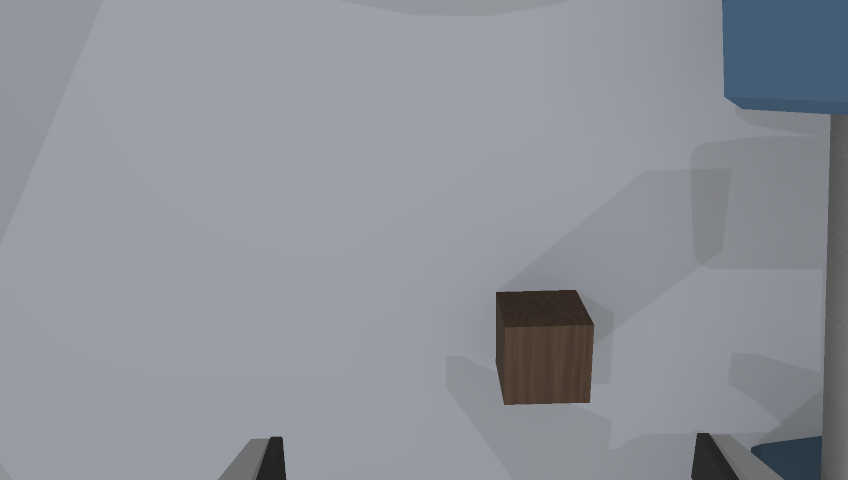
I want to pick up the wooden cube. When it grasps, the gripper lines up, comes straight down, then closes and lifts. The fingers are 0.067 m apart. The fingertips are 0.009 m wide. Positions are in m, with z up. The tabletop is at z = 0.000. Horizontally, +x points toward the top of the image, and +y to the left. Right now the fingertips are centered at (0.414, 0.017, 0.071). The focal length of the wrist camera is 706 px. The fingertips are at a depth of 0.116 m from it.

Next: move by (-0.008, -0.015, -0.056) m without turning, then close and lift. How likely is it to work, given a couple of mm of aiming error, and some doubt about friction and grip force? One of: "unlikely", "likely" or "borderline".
likely

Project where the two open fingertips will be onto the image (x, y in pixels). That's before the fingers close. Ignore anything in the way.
(389, 344) and (665, 341)

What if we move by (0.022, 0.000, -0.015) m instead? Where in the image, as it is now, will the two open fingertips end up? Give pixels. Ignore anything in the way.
(293, 295) and (676, 292)

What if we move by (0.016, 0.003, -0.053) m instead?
(308, 253) and (602, 250)

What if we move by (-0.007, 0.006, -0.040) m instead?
(291, 371) and (594, 369)

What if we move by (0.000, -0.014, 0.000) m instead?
(371, 457) and (779, 454)

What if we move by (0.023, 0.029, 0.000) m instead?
(83, 330) and (520, 326)

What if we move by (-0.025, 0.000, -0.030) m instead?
(320, 470) and (630, 468)

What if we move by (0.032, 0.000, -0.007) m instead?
(280, 260) and (701, 256)
